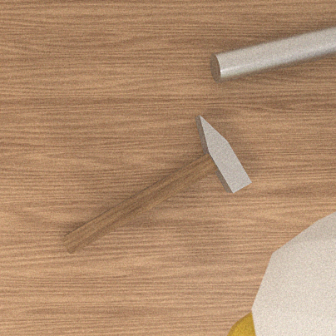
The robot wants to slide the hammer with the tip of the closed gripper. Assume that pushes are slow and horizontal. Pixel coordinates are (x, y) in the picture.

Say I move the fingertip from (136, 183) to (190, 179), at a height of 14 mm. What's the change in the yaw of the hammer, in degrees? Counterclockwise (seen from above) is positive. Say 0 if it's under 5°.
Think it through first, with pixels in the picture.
In the picture, it goes mostly right.
The center of mass is at (212, 164).
The push's line passes below the center of mass.
Pushing right, below the center of mass, turns it counterclockwise.
Answer: 28
